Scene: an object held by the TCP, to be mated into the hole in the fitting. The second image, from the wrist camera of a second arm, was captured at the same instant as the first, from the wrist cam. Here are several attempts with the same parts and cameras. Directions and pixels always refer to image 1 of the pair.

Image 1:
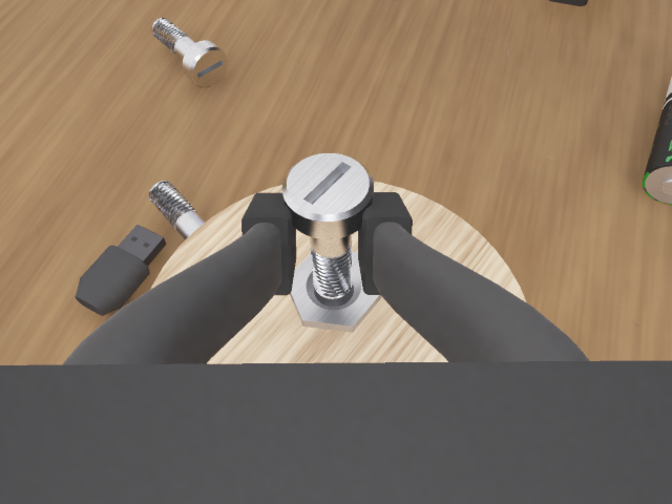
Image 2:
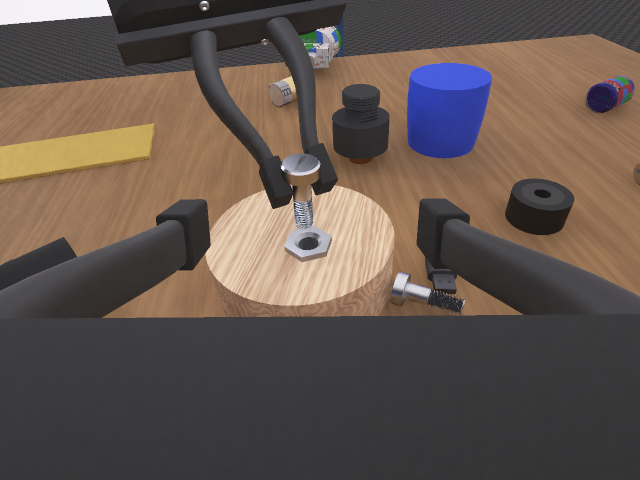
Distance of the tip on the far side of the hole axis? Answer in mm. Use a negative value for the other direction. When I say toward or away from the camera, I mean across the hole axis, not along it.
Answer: -4
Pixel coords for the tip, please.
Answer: [332, 283]
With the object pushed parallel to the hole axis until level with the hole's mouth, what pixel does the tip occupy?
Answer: [333, 299]

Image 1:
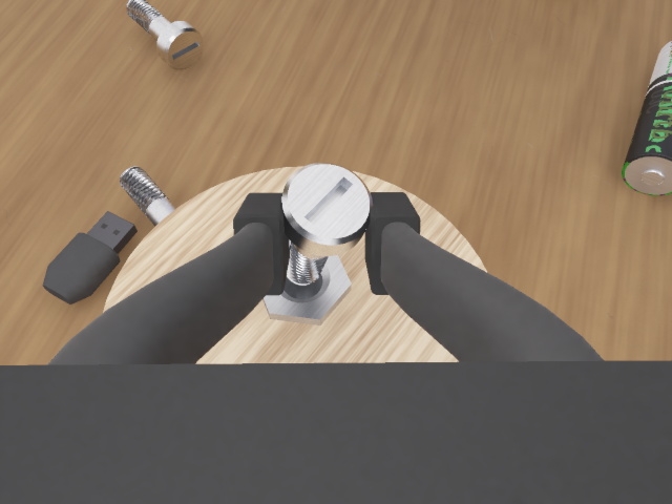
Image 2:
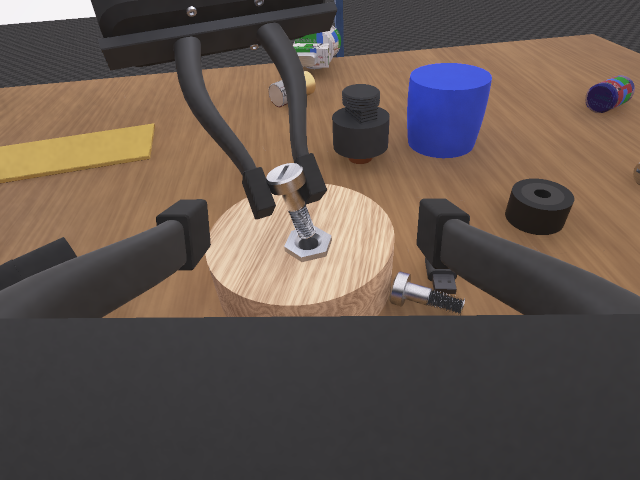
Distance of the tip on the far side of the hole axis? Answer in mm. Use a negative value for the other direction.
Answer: 0
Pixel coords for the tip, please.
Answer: [302, 268]
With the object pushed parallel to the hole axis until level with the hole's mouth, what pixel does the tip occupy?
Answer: [302, 277]

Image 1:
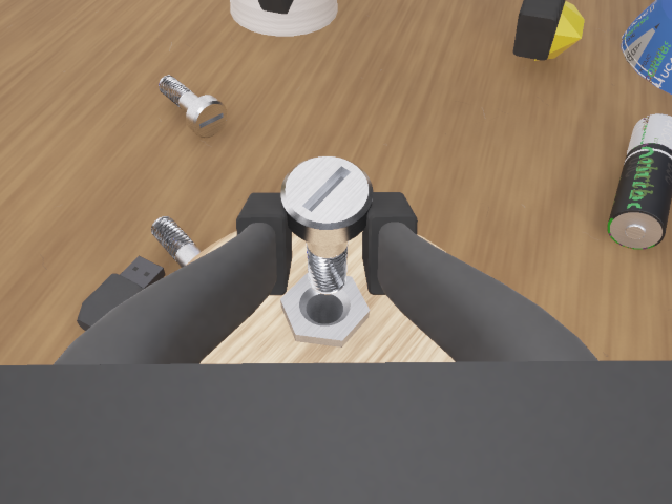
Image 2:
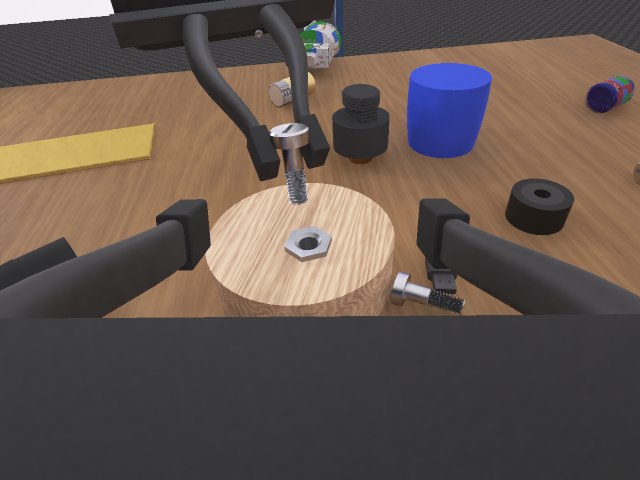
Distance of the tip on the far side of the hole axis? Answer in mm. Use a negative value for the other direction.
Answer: -7
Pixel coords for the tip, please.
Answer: [327, 278]
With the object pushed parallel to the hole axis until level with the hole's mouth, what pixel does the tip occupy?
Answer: [325, 325]
